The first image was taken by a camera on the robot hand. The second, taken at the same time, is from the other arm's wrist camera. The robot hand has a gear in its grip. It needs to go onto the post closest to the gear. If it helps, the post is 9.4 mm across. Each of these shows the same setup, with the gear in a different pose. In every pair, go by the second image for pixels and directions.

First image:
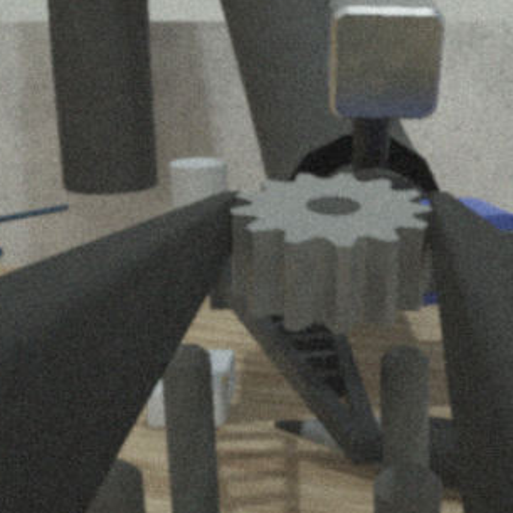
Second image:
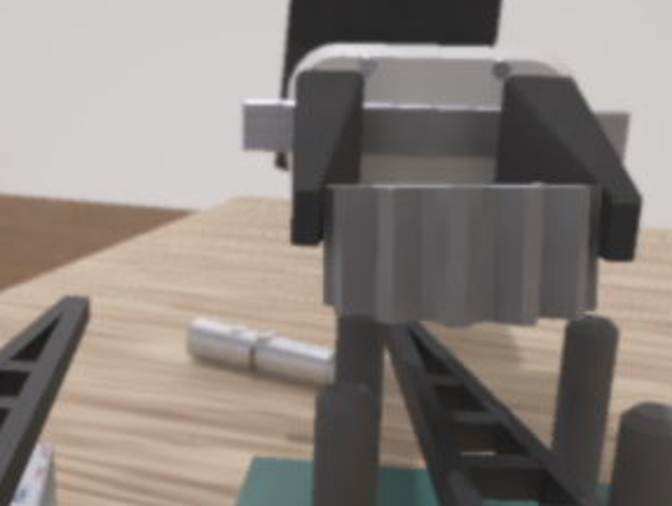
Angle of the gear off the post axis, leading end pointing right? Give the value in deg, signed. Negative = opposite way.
3
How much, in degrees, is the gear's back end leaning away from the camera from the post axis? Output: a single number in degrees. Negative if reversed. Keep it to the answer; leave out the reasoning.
8
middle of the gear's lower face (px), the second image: (455, 304)
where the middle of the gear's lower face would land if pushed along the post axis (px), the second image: (448, 395)
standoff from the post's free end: 13 mm

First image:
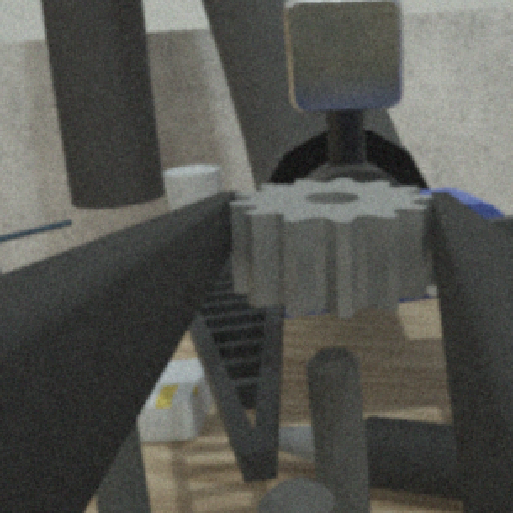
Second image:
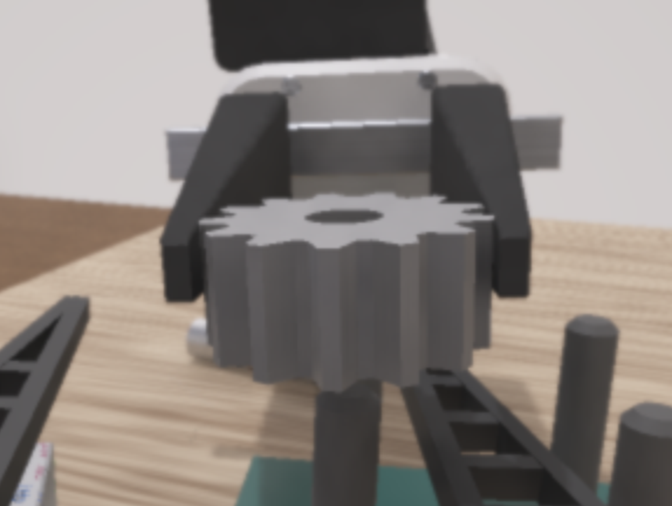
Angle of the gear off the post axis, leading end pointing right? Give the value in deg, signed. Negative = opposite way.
4
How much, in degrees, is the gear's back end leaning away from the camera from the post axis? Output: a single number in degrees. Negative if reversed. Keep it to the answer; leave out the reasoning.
0
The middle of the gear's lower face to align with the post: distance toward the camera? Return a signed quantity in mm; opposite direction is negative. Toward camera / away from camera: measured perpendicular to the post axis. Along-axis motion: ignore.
-8
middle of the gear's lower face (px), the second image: (347, 338)
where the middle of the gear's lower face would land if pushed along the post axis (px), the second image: (344, 413)
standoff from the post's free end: 10 mm

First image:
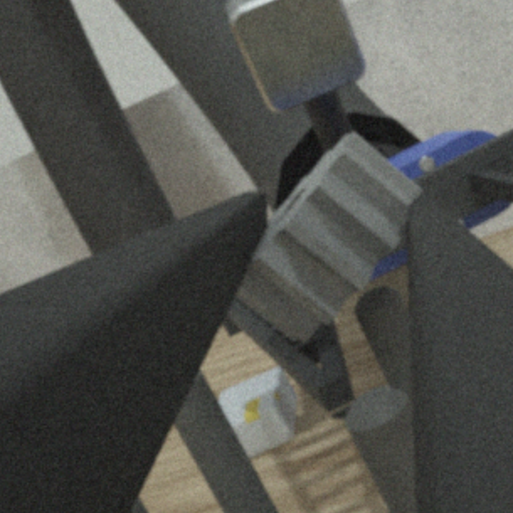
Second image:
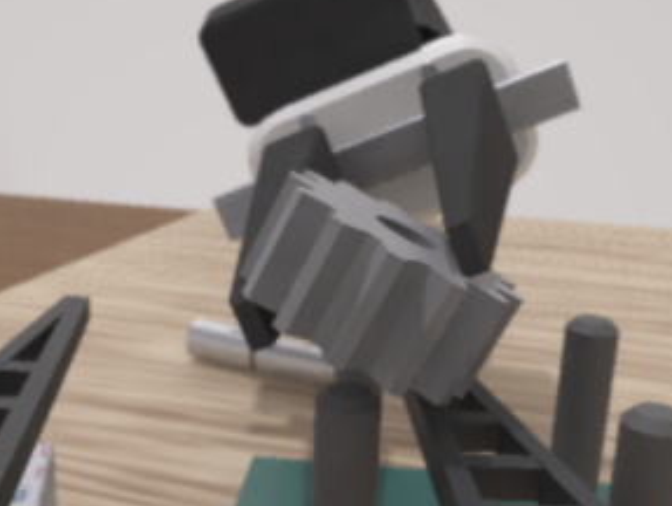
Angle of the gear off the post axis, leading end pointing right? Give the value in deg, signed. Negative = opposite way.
-26
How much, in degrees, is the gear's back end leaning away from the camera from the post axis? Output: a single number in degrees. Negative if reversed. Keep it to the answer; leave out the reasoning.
0
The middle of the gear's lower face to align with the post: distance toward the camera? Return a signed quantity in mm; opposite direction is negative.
3
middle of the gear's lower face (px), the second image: (352, 330)
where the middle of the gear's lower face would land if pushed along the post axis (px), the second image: (349, 381)
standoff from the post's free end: 8 mm

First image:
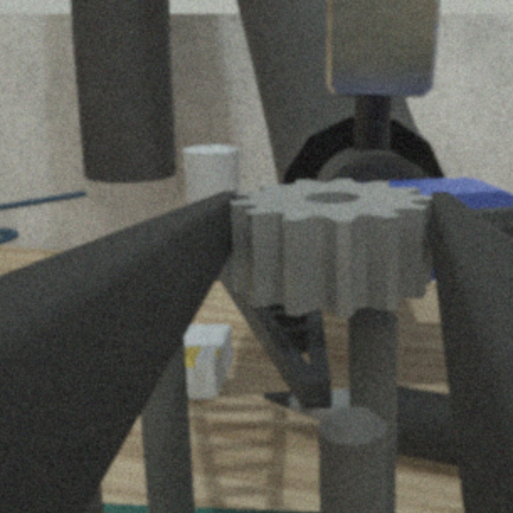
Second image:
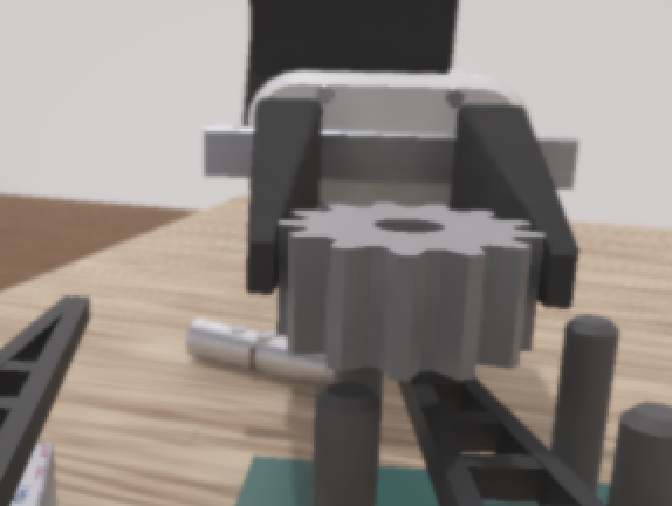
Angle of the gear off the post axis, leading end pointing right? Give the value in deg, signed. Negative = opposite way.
0
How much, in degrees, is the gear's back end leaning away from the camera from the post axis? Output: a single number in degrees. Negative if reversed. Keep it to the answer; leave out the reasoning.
0
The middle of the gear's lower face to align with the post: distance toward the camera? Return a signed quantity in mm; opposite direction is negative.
5
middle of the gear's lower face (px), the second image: (402, 335)
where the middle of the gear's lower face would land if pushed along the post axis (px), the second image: (399, 380)
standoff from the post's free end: 7 mm

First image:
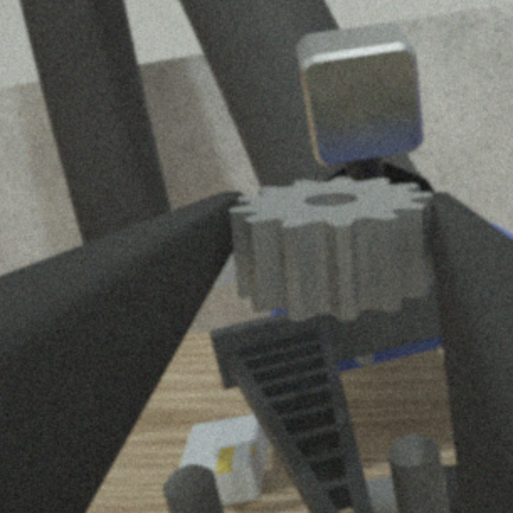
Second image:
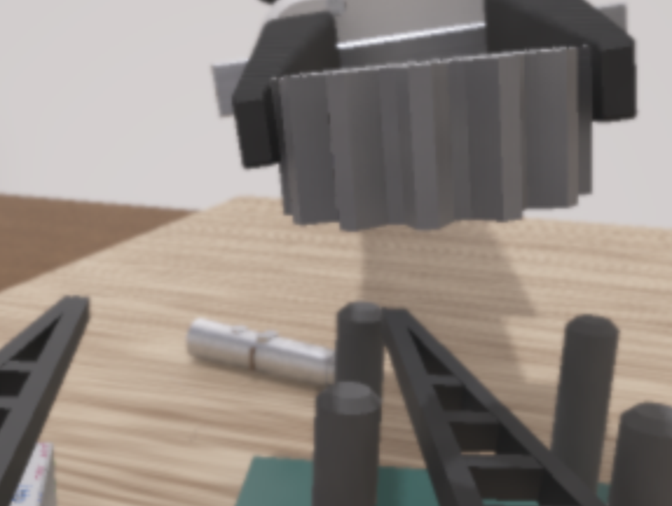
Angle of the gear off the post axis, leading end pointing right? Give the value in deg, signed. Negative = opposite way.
7
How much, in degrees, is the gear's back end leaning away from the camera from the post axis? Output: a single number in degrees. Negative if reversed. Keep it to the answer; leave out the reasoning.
0
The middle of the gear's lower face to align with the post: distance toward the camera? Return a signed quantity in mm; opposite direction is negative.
-10
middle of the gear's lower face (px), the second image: (433, 200)
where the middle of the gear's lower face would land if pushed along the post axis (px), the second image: (417, 423)
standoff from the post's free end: 28 mm
